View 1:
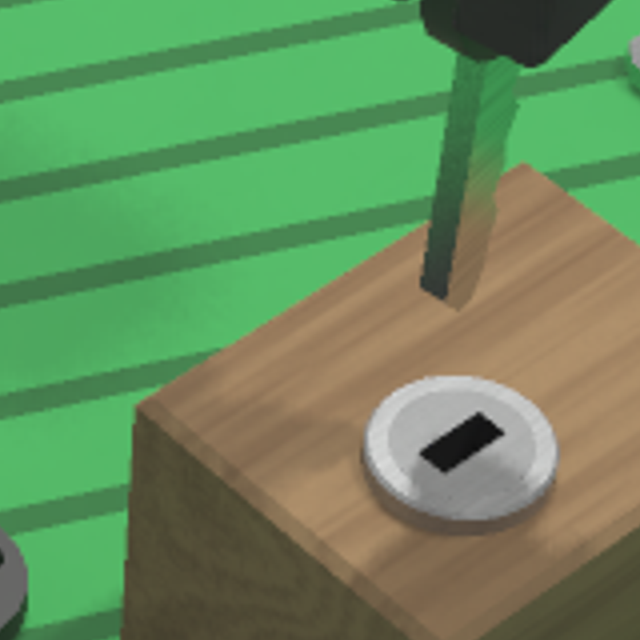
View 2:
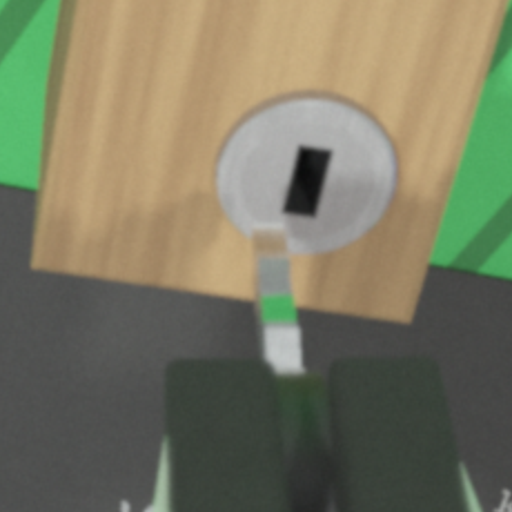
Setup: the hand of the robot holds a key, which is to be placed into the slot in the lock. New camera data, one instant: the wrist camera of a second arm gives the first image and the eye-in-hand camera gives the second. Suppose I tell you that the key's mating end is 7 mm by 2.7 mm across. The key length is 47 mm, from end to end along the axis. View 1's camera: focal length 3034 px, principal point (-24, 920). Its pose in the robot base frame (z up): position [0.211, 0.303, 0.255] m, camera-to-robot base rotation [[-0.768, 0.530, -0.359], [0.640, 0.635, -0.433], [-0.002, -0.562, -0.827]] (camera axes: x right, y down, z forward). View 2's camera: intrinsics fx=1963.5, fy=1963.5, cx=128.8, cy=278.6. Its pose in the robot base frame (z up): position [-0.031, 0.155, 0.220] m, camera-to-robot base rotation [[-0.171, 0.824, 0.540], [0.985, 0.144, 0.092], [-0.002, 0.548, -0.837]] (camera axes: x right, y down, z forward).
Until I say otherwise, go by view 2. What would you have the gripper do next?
Twist the key 10° clockwise, as seen from its back end. Move the key 4.3 mm right and 2.9 mm away from the camera. Then guide it straight in.
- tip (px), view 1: (451, 298)
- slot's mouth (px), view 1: (461, 443)
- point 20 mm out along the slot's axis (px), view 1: (493, 275)
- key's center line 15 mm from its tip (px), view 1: (475, 163)
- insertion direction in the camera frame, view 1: [0.00, 0.56, 0.83]
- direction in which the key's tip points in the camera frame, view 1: [0.00, 0.56, 0.83]
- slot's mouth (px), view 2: (307, 181)
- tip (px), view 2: (267, 233)
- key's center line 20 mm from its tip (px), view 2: (281, 363)
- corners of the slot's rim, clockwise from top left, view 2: (298, 144), (333, 149), (315, 218), (281, 212)
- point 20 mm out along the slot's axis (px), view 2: (324, 297)
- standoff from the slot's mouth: 12.9 mm
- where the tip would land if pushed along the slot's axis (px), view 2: (259, 161)
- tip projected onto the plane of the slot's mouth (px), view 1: (433, 404)
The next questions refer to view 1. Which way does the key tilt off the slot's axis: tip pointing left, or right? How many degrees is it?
0°
